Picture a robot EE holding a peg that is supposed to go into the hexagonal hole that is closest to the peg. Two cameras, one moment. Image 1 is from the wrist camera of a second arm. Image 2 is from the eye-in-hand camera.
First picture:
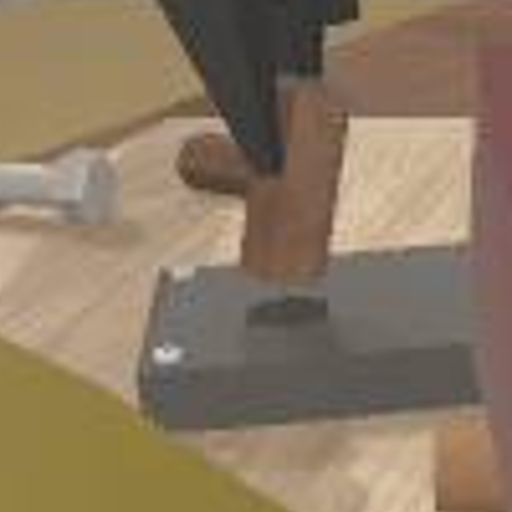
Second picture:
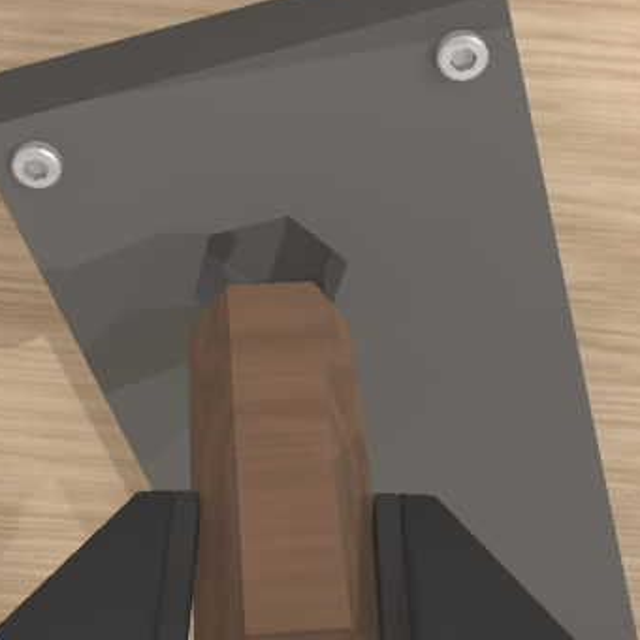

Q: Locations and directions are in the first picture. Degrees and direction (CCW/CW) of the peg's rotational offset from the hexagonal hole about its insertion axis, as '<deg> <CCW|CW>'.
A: 17 CW

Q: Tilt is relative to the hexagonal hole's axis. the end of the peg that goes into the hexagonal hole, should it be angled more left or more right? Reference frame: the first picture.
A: right

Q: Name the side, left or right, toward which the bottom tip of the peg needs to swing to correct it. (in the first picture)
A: right

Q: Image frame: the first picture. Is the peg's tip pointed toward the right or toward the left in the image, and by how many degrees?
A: Toward the left, 13°
